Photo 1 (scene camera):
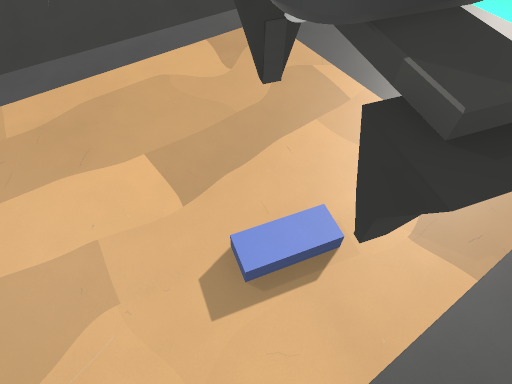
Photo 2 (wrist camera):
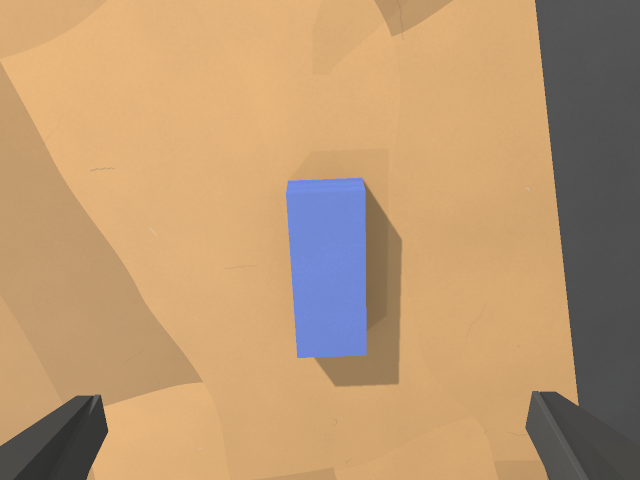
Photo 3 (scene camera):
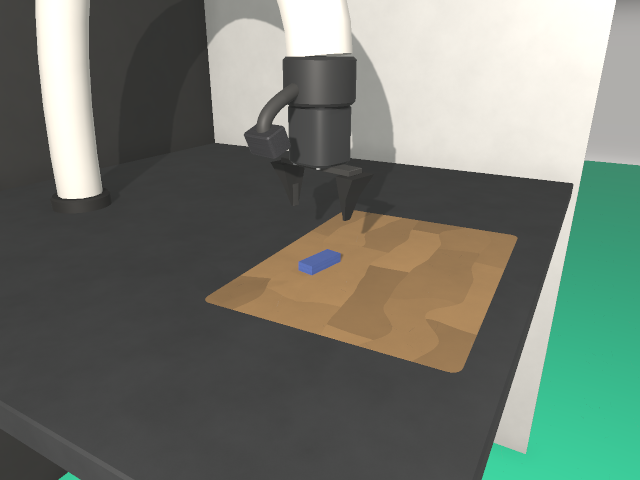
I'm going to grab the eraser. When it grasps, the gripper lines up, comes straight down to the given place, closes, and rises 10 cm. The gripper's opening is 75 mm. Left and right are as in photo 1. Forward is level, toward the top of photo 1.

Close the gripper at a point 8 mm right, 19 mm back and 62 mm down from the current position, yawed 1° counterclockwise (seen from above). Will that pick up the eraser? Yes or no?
Yes
